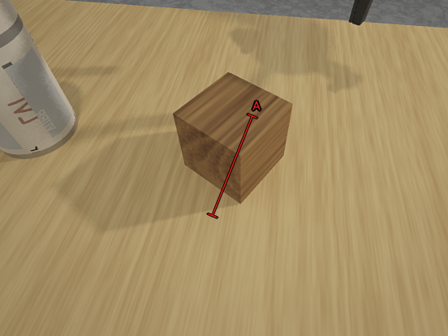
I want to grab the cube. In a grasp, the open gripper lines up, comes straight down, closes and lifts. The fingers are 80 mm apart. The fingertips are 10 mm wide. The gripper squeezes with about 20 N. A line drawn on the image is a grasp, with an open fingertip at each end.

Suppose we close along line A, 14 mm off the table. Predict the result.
It's held firmly, and lifts cleanly.
